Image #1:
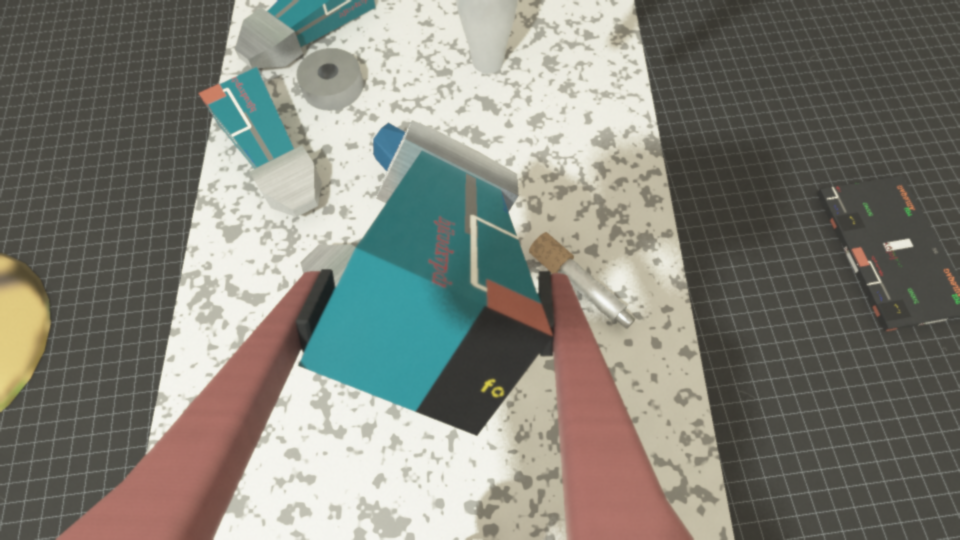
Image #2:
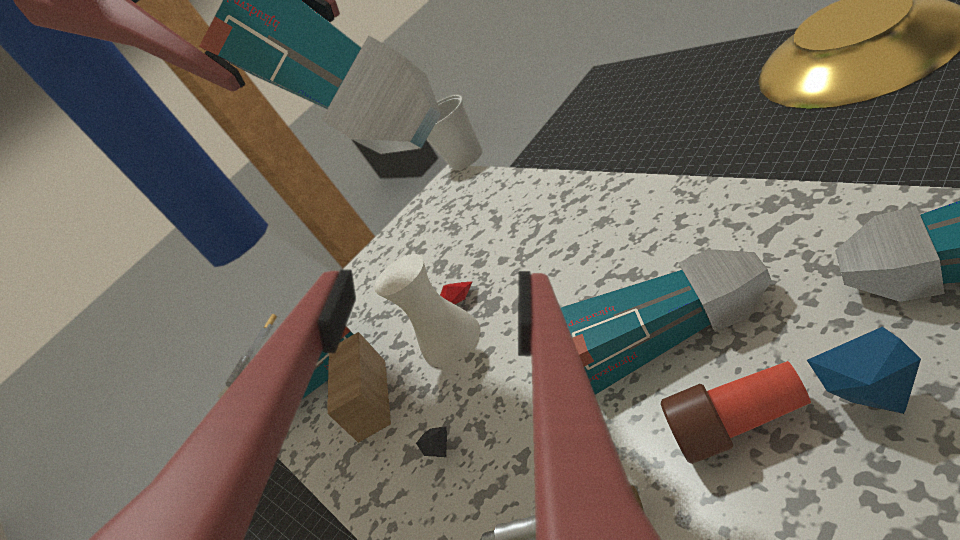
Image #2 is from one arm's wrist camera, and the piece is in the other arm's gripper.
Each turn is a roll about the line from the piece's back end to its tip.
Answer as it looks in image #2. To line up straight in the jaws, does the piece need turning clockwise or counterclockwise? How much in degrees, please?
Clockwise, 29°
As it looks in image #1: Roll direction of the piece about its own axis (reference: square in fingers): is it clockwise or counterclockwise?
Clockwise
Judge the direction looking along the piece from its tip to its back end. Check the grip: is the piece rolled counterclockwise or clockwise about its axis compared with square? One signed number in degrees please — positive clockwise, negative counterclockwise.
-29
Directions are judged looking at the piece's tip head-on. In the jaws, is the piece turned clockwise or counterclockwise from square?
Counterclockwise
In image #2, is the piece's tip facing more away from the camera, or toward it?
Toward
